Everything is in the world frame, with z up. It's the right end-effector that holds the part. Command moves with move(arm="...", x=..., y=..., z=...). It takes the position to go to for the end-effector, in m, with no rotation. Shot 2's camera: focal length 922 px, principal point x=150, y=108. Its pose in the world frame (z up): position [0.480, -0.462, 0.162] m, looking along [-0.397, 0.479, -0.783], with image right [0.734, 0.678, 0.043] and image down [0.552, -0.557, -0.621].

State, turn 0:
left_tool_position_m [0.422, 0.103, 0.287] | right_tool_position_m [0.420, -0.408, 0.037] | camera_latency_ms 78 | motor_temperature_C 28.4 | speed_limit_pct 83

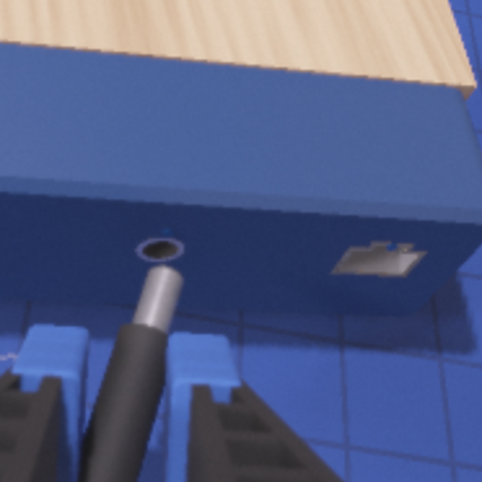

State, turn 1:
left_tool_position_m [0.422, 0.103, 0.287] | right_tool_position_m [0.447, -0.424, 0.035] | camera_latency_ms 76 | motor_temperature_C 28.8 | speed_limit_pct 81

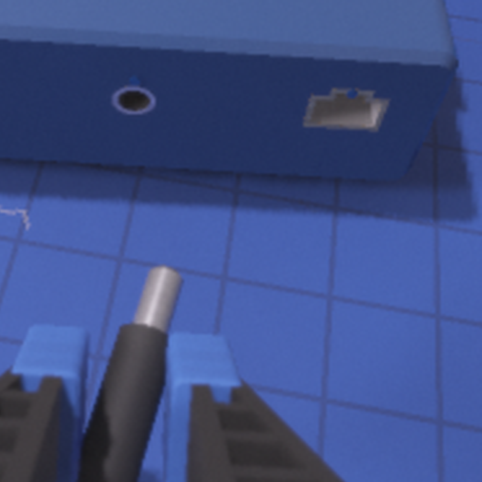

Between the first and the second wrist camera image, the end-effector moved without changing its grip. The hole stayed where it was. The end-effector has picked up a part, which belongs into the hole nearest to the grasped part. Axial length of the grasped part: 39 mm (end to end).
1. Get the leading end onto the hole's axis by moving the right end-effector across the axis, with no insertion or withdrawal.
move(arm="right", x=0.442, y=-0.429, z=0.027)
